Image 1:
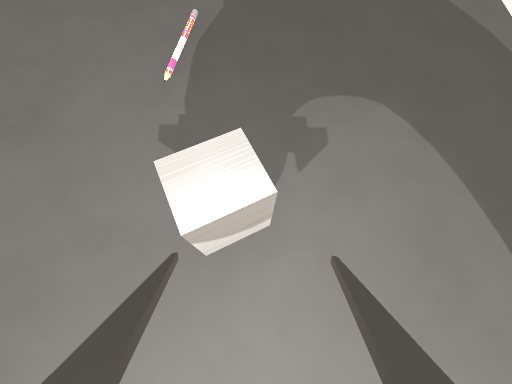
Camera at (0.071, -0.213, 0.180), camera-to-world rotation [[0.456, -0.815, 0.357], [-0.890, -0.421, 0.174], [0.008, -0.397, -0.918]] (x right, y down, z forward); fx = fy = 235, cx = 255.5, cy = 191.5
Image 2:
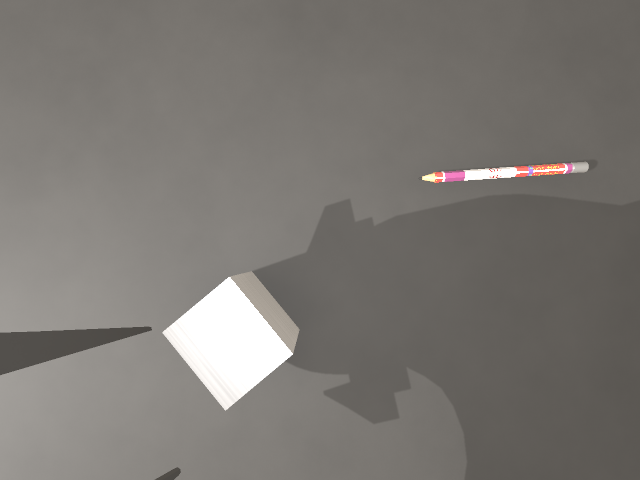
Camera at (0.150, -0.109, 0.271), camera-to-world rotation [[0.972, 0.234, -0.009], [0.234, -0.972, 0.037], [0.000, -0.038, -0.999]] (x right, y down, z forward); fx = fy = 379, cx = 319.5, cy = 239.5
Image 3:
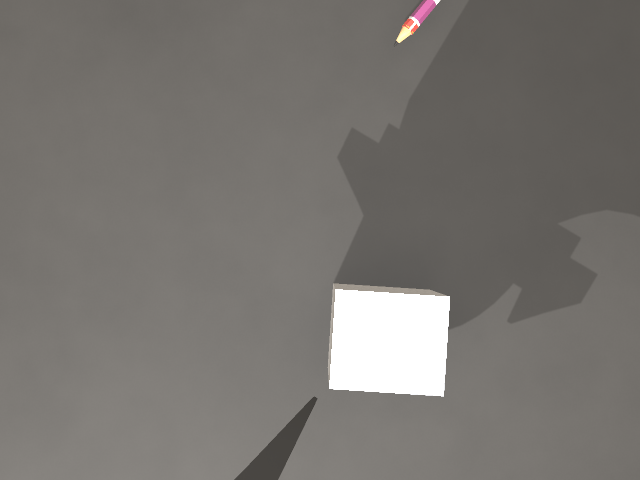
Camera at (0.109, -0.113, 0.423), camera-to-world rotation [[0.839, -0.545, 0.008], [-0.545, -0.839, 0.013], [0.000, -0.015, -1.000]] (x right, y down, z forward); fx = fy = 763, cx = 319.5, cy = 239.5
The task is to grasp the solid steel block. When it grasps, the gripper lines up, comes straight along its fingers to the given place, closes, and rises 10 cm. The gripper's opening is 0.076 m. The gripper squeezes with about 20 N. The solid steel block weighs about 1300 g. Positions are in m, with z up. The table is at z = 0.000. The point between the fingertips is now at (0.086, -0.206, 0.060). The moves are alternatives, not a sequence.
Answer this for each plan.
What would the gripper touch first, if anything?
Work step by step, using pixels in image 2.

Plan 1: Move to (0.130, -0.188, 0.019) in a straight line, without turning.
Path of the gripper's tip: (164, 398) to (261, 364)
Height above the table: 0.060 m to 0.019 m
After 0.013 m, a finger hits the solid steel block at (176, 324).
Answer: The solid steel block

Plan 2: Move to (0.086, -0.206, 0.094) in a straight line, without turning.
Path of the gripper's tip: (164, 398) to (134, 427)
Height above the table: 0.060 m to 0.094 m
Nothing is in the way.
Answer: Nothing
